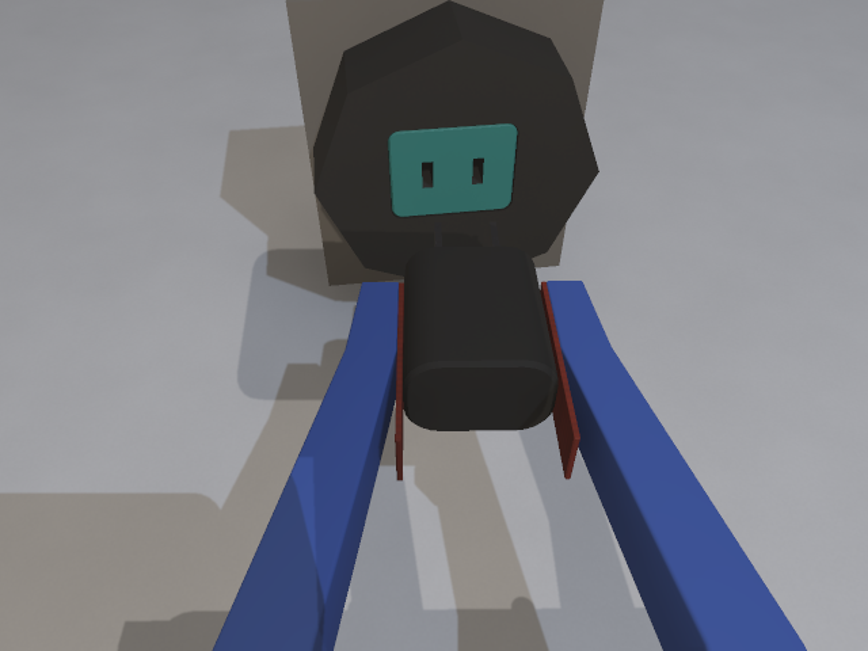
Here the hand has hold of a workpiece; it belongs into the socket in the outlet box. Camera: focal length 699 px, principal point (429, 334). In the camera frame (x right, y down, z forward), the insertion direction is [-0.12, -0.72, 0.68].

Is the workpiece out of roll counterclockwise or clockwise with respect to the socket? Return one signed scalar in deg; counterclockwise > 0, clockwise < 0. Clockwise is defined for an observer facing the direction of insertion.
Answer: -1
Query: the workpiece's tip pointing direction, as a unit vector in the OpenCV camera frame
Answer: [-0.02, -0.68, 0.73]
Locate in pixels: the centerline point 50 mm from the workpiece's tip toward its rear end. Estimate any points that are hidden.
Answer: (479, 390)
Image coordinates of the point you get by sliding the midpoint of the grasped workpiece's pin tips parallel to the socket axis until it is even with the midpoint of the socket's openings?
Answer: (452, 184)
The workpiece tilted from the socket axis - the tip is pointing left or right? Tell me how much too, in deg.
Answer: Right, 5 deg
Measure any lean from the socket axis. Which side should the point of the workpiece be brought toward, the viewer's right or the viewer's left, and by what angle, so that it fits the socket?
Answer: The viewer's left, 5°
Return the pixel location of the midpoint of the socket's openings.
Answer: (452, 173)
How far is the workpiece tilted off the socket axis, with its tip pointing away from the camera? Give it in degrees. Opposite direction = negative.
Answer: 5
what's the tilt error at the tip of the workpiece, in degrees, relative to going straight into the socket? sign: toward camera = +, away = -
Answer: -5°
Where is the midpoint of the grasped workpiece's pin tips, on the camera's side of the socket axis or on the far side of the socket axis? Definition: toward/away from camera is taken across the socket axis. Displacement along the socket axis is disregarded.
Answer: Far side
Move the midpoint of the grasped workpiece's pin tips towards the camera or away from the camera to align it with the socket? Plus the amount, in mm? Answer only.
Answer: Towards, 3 mm
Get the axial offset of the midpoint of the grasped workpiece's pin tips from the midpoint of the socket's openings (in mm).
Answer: 19 mm
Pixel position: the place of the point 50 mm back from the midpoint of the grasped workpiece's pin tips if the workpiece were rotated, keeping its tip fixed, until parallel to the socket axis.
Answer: (506, 400)
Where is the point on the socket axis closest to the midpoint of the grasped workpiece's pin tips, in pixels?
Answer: (464, 220)
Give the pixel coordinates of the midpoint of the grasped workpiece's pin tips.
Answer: (464, 232)
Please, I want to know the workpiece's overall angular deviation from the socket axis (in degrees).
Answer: 7 deg
